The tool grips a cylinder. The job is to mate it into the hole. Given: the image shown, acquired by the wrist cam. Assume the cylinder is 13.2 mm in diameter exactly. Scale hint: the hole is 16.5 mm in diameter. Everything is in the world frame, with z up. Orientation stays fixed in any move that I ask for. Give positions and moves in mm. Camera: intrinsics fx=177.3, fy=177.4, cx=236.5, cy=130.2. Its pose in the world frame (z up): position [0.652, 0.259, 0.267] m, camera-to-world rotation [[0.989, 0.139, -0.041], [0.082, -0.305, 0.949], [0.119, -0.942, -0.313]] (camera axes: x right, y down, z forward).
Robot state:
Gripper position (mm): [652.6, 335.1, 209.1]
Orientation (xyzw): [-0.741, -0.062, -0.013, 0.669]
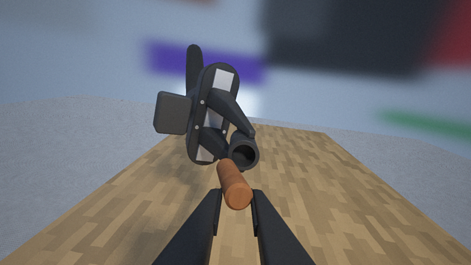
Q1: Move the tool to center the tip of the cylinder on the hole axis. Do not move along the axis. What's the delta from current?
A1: [11.6, 1.7, 8.9]

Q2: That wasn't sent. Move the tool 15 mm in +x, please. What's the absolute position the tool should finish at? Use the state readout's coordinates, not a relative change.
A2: [667.6, 335.1, 209.1]
